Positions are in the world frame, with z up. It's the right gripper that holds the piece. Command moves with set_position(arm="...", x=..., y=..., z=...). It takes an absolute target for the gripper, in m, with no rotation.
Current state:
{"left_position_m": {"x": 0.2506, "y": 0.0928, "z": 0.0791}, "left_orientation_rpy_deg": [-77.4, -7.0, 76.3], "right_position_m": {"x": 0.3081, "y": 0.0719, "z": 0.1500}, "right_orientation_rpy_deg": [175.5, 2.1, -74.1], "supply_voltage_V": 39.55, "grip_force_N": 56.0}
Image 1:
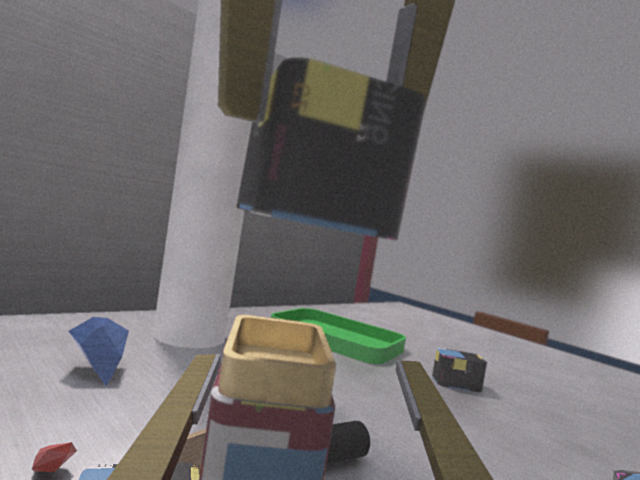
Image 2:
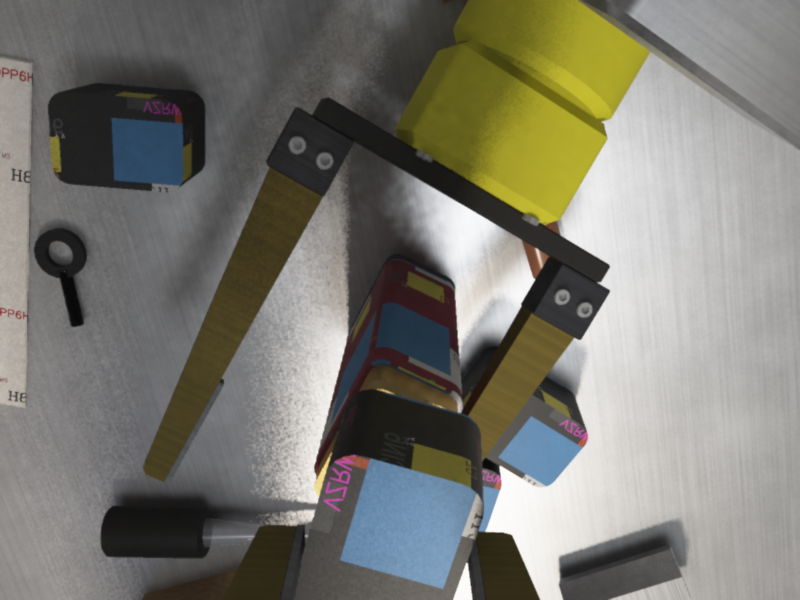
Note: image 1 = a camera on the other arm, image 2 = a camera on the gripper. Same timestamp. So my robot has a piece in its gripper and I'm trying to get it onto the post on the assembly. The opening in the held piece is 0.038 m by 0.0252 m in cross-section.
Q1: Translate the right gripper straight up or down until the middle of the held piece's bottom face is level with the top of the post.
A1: set_position(arm="right", x=0.3081, y=0.0719, z=0.1201)
